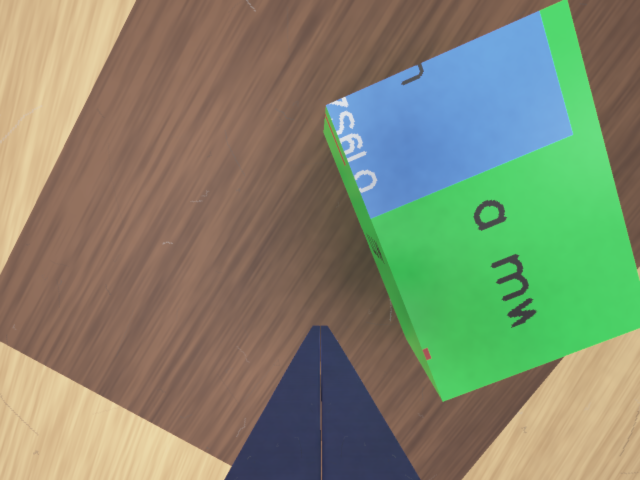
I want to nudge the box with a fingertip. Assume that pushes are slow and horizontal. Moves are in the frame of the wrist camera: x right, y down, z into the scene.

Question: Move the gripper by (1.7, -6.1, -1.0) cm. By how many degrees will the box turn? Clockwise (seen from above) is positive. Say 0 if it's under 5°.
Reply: 16

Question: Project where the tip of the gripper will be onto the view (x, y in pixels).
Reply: (376, 149)

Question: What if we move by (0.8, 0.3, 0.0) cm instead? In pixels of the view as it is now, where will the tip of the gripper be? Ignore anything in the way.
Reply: (343, 348)

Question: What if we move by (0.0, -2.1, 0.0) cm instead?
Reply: (320, 278)
